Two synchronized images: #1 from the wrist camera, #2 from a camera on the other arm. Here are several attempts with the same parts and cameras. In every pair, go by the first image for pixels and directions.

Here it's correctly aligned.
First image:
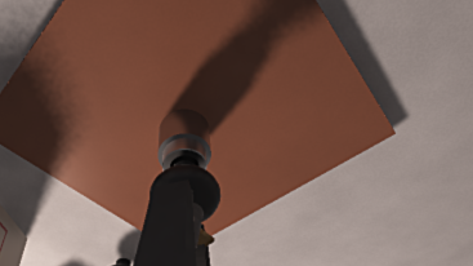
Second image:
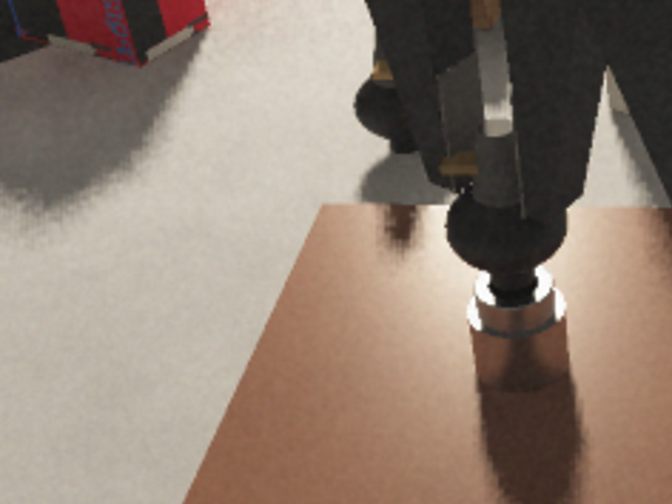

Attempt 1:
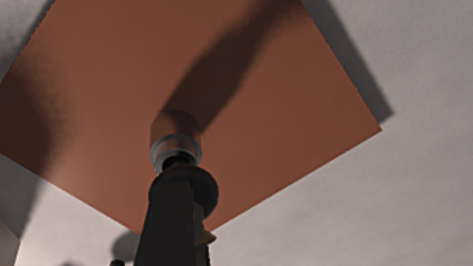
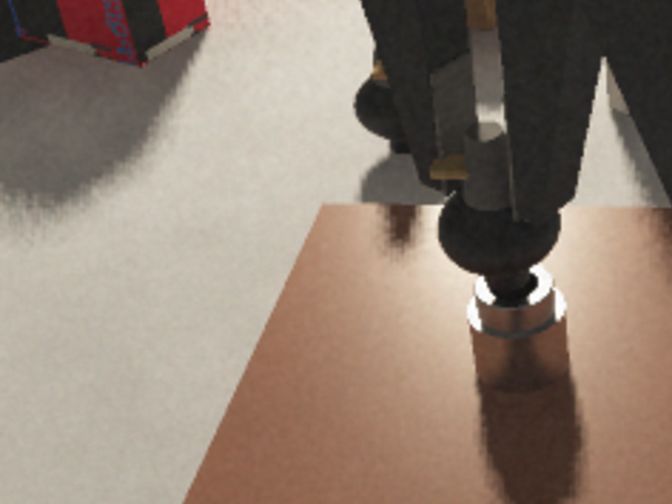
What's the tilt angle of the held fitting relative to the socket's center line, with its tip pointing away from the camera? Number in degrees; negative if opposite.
0
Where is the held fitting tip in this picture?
[180, 170]
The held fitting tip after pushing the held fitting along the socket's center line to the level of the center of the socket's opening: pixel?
[180, 166]

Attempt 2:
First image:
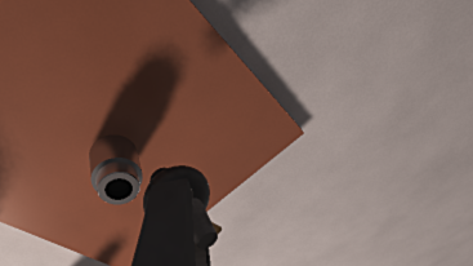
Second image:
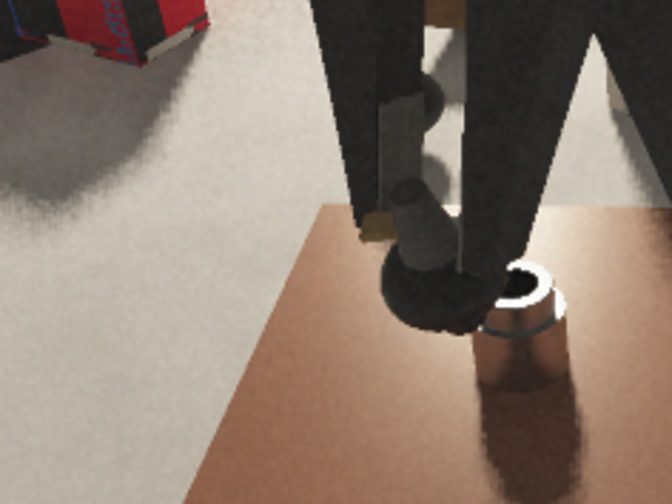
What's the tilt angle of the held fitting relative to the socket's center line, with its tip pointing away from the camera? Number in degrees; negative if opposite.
+2
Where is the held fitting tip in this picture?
[160, 178]
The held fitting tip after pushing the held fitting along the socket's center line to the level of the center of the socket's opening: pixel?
[159, 172]

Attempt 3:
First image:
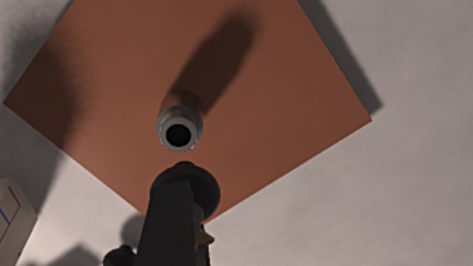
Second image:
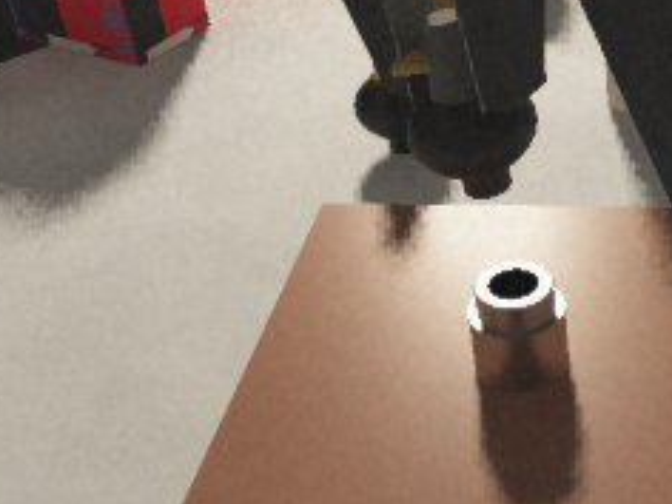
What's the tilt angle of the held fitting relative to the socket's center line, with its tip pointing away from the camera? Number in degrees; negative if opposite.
-7
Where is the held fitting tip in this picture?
[184, 170]
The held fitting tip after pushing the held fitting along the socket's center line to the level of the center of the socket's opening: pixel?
[188, 133]

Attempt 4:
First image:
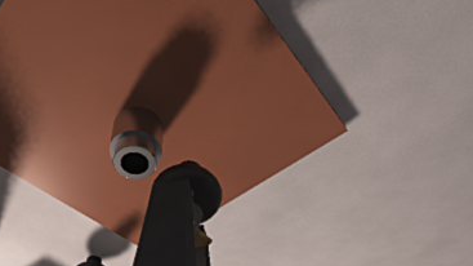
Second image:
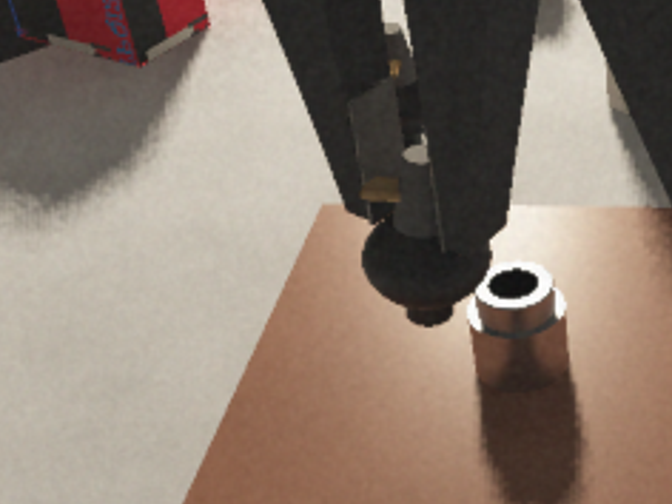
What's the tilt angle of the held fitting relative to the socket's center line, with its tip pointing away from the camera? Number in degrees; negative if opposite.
0
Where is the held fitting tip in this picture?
[189, 170]
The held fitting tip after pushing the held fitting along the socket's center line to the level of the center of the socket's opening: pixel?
[189, 163]
